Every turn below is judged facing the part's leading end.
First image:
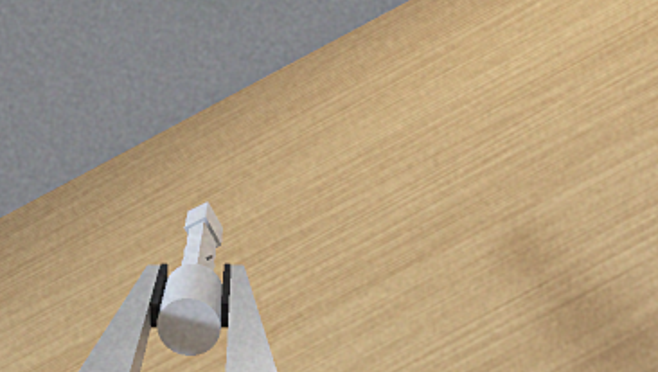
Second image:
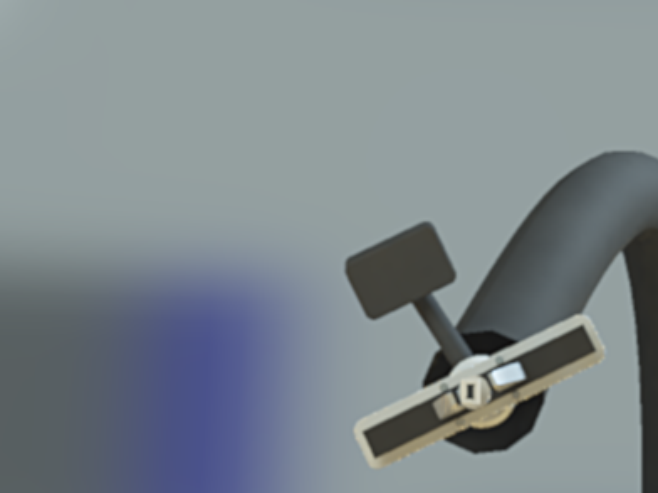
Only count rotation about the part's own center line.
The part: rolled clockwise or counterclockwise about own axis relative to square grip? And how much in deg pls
clockwise, 27°
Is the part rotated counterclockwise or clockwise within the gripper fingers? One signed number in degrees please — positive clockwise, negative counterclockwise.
27
